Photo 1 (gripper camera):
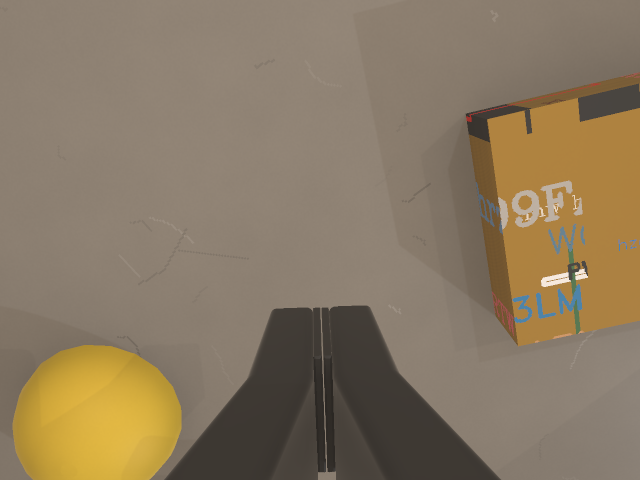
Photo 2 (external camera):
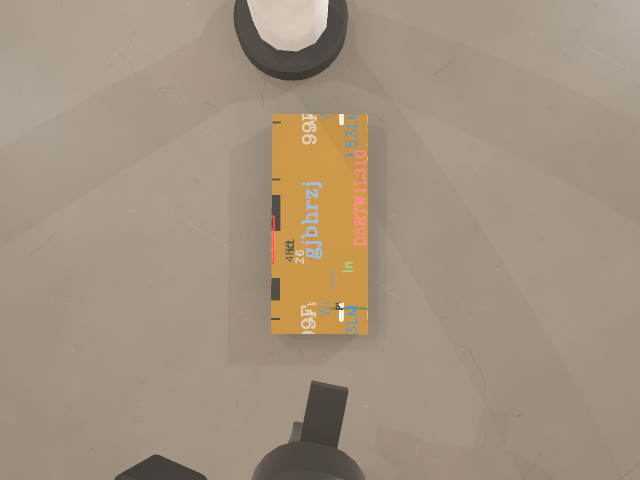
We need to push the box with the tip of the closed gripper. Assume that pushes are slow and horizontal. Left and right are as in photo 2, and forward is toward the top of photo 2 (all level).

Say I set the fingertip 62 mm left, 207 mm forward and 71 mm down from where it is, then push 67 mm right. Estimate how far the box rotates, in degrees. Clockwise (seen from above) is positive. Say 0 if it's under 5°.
23
